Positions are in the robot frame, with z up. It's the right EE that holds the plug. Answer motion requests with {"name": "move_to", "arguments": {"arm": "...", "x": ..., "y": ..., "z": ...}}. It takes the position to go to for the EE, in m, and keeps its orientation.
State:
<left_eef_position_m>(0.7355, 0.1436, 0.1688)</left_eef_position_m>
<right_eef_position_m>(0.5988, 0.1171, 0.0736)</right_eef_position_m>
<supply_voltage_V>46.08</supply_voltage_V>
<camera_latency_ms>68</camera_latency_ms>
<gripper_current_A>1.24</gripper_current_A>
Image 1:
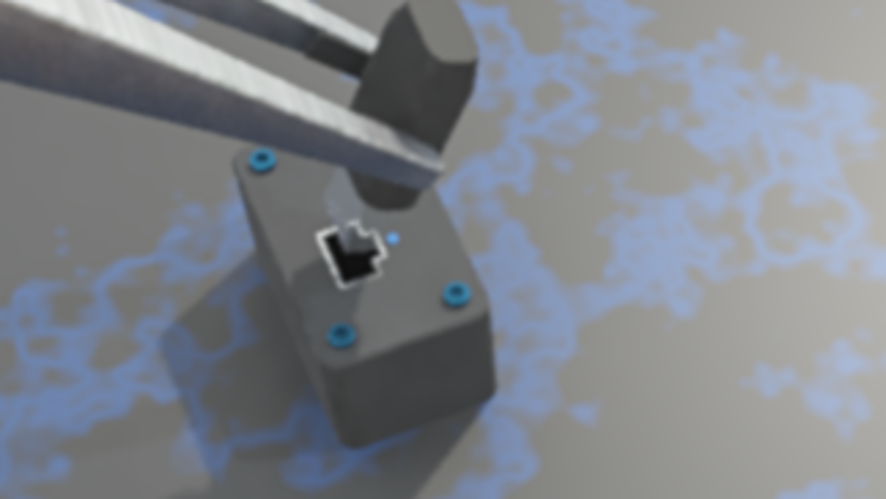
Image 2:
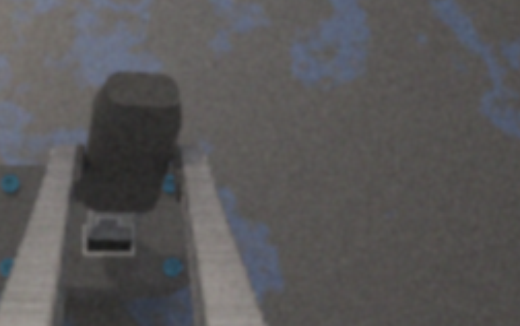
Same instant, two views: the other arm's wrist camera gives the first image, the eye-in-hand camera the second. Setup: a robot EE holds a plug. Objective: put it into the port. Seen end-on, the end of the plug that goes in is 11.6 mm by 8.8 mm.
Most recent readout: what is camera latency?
68 ms

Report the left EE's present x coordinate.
0.7355 m

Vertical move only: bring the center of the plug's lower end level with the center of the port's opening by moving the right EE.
{"name": "move_to", "arguments": {"arm": "right", "x": 0.5988, "y": 0.1171, "z": 0.0652}}

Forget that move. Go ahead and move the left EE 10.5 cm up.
{"name": "move_to", "arguments": {"arm": "left", "x": 0.7355, "y": 0.1436, "z": 0.2738}}
